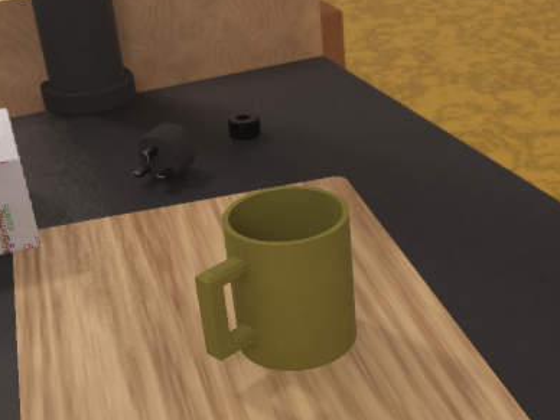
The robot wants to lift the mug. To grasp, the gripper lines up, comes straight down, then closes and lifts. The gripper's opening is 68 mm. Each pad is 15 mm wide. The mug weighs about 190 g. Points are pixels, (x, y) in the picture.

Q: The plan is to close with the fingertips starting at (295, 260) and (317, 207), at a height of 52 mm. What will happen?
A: It's held firmly, and lifts cleanly.
